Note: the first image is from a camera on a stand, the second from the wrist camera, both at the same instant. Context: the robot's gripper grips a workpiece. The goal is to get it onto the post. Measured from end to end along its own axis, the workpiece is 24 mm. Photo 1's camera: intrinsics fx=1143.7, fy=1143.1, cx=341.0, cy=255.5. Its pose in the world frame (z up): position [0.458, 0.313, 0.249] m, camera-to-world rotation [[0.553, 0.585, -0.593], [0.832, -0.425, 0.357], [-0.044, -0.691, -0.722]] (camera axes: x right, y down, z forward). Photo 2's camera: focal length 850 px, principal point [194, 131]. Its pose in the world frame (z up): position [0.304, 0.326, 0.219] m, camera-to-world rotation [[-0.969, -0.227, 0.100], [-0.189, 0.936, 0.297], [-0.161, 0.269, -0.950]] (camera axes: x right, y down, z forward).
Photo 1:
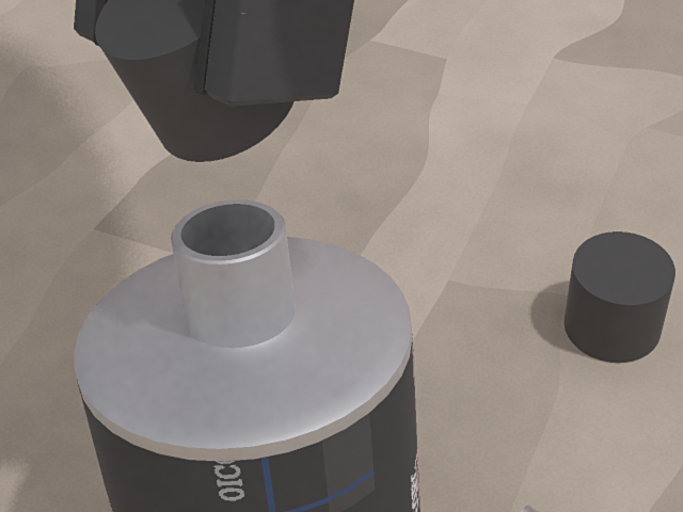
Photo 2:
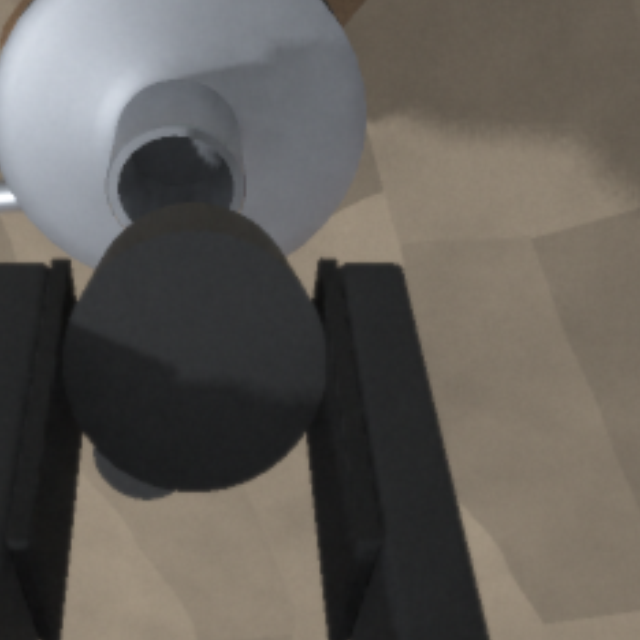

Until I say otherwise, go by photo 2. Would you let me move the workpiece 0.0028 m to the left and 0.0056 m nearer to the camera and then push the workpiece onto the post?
Not yet. Swing the workpiece's rear end 21 degrees further from the camera, pivoting on its leading end. Then make that move, and push it straight on.
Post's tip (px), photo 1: [228, 229]
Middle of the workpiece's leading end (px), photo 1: [227, 107]
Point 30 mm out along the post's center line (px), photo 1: [205, 82]
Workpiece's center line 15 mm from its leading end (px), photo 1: [192, 44]
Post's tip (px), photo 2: [175, 189]
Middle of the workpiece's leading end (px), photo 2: [193, 305]
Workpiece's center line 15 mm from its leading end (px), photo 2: [194, 337]
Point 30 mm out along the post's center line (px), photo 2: [171, 303]
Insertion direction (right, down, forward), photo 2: [0.00, -0.39, 0.92]
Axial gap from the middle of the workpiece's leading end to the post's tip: 0.0221 m
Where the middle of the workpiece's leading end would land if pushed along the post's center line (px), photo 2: [193, 222]
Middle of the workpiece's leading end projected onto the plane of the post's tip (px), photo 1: [242, 211]
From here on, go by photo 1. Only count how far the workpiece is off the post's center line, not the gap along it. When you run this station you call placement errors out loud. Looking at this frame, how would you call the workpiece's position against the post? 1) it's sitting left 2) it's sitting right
2
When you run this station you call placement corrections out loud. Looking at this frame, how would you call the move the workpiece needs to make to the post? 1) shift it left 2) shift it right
1
